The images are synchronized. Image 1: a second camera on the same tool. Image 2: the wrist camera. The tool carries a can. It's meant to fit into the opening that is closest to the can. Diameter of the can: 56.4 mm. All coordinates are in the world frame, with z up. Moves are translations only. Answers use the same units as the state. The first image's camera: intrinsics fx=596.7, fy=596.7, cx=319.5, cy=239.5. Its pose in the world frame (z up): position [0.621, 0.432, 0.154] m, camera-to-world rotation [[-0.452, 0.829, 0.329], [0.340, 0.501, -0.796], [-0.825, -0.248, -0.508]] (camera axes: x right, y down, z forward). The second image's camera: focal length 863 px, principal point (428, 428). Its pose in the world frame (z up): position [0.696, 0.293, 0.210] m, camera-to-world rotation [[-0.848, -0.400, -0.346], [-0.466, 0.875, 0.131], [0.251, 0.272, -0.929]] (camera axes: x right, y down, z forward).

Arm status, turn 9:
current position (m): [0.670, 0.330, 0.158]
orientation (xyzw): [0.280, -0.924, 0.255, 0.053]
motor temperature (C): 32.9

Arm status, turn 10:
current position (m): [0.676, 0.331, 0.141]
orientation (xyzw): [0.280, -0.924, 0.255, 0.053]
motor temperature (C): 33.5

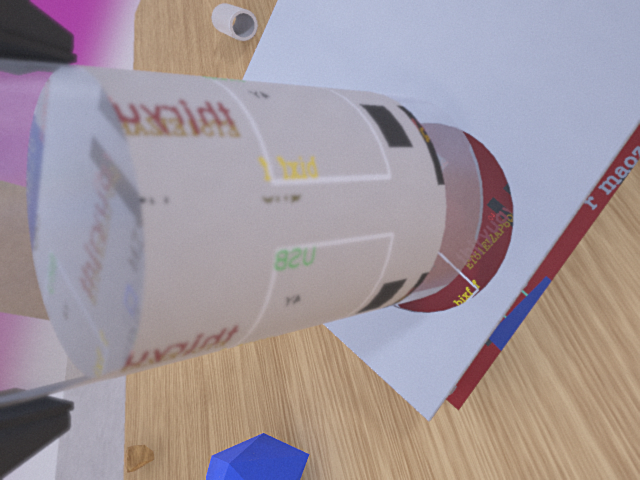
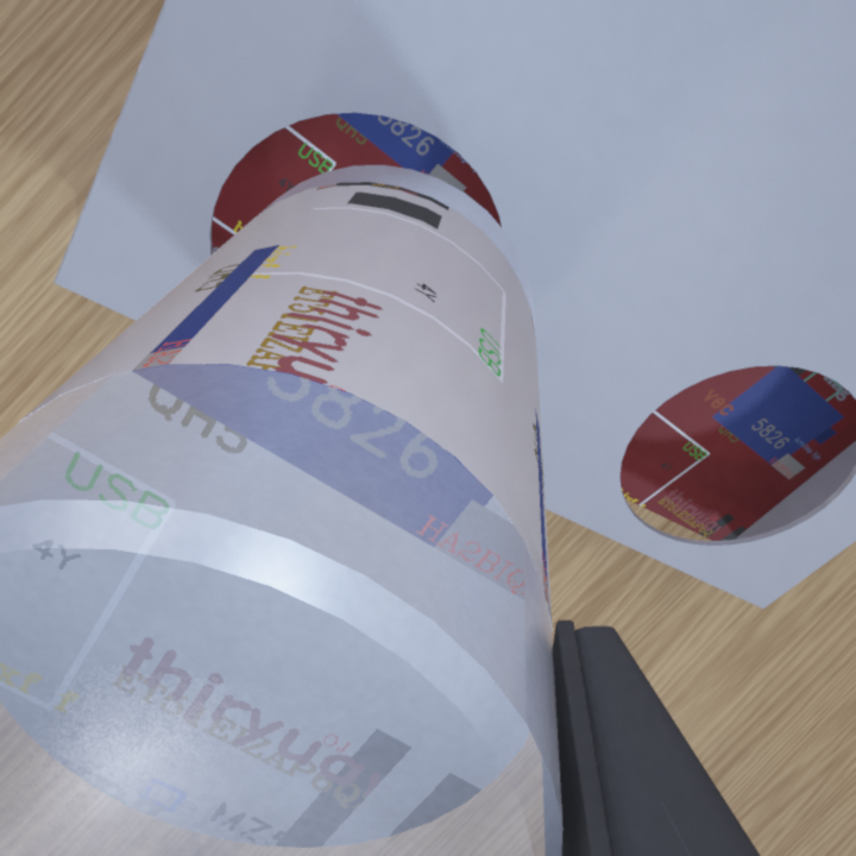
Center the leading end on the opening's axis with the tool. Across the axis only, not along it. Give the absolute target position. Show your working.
Now at [0.676, 0.331, 0.141]
Move by [0.006, 0.000, 0.000]
x: 0.676 + 0.006 = 0.682
y: 0.331 + 0.000 = 0.331
z: 0.141 + 0.000 = 0.141
=> [0.682, 0.331, 0.141]
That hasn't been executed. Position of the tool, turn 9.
[0.670, 0.330, 0.158]
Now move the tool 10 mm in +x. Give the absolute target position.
[0.686, 0.331, 0.141]
